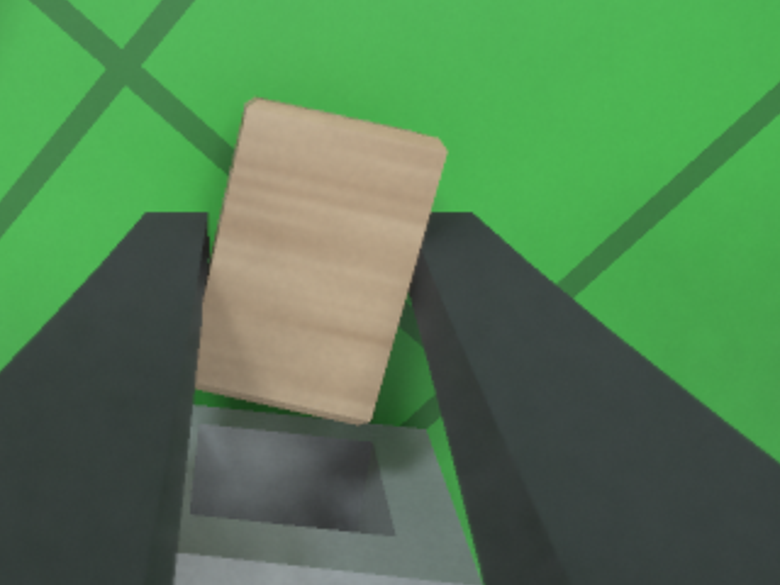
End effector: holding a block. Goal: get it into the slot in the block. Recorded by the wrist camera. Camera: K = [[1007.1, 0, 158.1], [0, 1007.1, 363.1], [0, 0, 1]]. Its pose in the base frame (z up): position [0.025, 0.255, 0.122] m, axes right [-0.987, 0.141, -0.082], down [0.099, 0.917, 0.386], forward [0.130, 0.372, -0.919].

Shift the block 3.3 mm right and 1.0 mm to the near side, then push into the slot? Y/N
No. Tilt the block's tail end 6.3° left and 7.7° to the near side, pivoting on its leading end. Then make that move, and push it straight in.
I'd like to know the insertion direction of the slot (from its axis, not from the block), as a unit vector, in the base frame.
[0.22, 0.98, 0.00]
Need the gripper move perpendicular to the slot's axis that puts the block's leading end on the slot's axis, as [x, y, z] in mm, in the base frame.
[-3.2, 0.7, 1.3]
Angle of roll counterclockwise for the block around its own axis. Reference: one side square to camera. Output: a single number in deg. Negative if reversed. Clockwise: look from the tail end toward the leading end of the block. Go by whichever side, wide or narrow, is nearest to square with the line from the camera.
+6.0
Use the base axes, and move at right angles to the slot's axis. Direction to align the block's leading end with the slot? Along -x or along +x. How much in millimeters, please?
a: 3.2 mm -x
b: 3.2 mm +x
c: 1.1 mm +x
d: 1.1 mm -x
a
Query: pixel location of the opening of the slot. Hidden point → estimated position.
[288, 475]
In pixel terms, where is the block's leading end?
[272, 382]
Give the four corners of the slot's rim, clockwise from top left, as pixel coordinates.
[198, 423], [372, 442], [396, 537], [189, 514]
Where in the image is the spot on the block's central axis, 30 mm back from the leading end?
[338, 118]
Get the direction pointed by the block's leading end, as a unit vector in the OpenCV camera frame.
[-0.20, 0.94, 0.28]
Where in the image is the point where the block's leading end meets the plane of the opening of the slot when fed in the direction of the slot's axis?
[260, 467]
